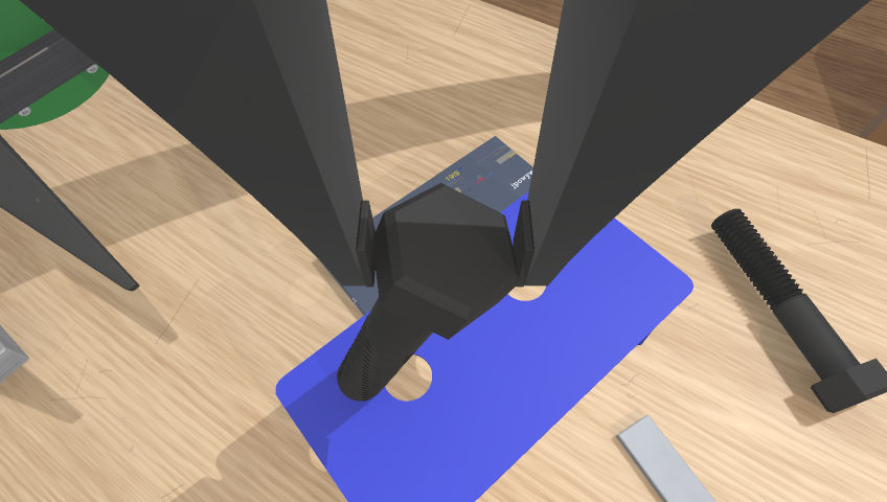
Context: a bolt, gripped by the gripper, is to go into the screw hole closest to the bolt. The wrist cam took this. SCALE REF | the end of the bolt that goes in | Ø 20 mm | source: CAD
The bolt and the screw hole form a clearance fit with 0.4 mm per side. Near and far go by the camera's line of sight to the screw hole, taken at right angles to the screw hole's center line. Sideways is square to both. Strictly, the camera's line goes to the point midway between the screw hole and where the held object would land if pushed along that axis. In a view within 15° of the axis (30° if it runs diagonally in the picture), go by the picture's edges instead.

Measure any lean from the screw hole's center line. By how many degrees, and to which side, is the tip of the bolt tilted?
18° to the left
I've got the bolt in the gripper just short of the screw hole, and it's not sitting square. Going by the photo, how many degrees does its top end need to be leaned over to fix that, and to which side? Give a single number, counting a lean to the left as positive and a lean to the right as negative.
18°
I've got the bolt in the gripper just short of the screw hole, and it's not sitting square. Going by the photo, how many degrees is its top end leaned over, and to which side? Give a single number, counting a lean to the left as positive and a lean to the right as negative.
-18°
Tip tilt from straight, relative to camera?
11° away from the camera.
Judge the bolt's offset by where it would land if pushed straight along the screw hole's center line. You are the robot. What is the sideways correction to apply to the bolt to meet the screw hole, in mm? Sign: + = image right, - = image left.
+18 mm
